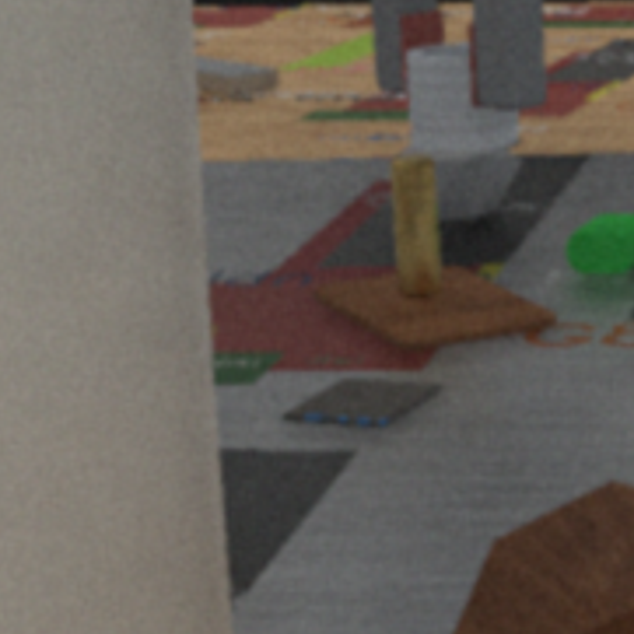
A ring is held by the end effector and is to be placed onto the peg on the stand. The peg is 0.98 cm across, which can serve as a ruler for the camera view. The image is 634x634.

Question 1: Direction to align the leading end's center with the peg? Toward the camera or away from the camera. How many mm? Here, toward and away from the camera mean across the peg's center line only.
Hard to tell from this view: probably between 9.0 mm toward and 9.0 mm away. A closer look or another angle would help.
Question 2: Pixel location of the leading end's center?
(465, 142)
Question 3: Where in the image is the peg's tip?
(412, 157)
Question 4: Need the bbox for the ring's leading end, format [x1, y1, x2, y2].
[412, 132, 519, 152]
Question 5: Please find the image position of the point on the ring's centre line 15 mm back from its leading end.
(461, 75)
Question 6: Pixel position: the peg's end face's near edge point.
(412, 161)
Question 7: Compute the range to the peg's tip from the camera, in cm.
59.3 cm
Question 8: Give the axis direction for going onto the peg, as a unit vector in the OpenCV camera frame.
[0.06, 0.97, 0.24]
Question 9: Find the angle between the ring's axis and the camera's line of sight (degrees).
80
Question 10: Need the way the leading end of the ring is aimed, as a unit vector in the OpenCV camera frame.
[0.06, 0.97, 0.24]
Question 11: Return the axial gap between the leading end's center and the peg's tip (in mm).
2.7
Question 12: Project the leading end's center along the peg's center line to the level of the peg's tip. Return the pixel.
(466, 154)
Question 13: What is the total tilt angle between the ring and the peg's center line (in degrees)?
0
